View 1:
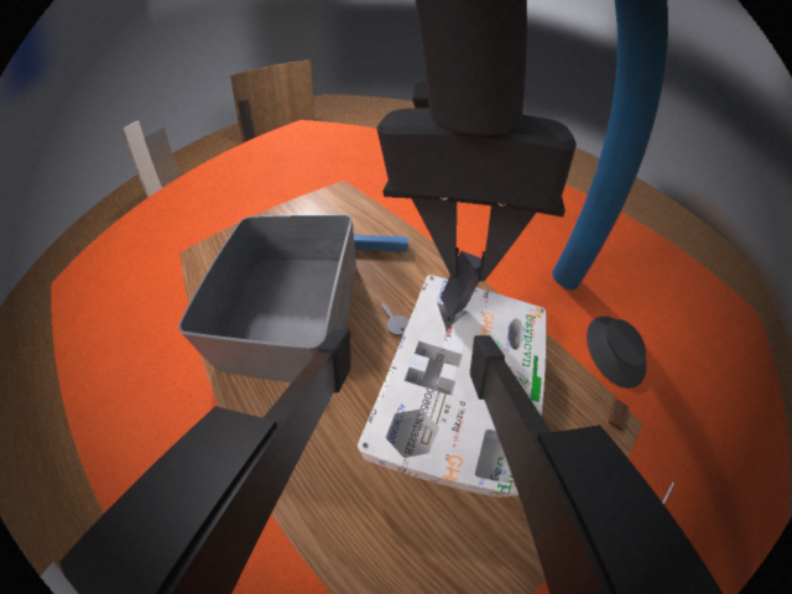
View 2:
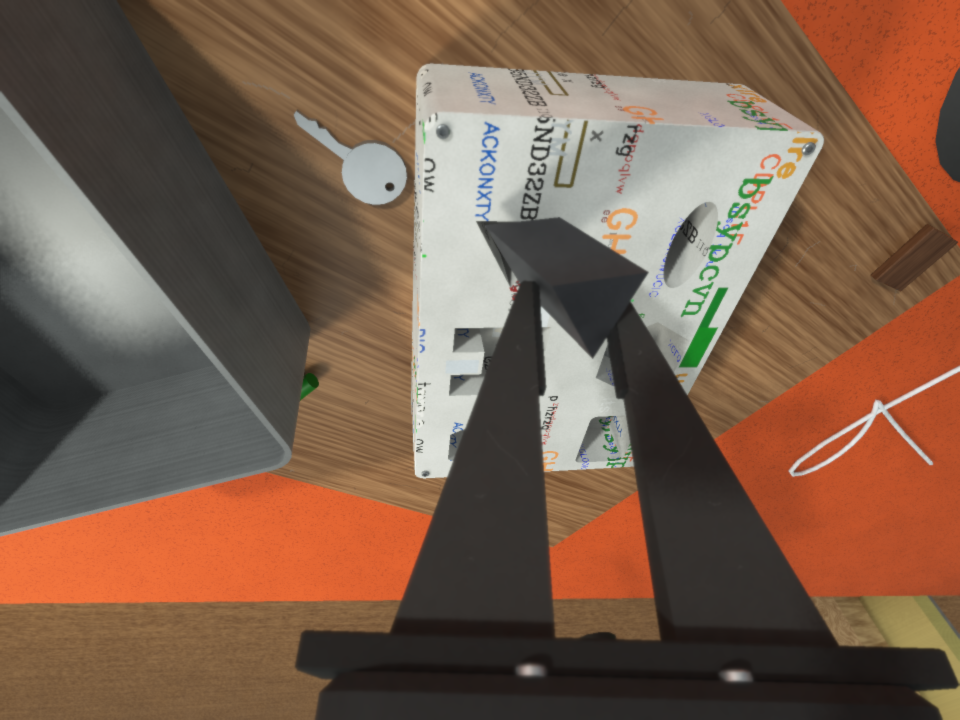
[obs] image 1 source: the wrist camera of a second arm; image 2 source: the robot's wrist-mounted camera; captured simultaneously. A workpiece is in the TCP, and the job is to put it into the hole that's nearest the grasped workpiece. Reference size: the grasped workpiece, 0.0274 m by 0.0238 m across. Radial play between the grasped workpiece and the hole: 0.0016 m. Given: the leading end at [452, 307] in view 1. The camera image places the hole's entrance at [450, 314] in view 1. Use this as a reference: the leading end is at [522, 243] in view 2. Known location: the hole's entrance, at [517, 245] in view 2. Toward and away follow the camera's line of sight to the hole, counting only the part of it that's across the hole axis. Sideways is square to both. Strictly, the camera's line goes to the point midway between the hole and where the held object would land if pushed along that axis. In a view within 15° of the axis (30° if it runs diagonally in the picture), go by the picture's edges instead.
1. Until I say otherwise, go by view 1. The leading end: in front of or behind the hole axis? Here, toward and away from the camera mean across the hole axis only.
Behind
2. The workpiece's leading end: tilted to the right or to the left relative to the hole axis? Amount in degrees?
Left, 8°
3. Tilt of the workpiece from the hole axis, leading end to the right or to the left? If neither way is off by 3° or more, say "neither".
Left
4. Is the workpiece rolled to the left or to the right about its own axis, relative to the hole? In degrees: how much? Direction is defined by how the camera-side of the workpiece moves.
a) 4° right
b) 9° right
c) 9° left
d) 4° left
a
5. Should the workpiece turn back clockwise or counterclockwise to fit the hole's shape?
clockwise
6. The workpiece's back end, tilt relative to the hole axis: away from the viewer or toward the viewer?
Away
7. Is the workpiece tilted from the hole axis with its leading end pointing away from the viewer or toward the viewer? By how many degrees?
Toward, 14°
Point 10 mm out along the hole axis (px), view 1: [452, 307]
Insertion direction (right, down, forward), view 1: [-0.03, 0.65, 0.76]
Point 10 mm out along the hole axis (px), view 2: [523, 260]
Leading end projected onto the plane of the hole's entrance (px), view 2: [519, 235]
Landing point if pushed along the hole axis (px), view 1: [451, 311]
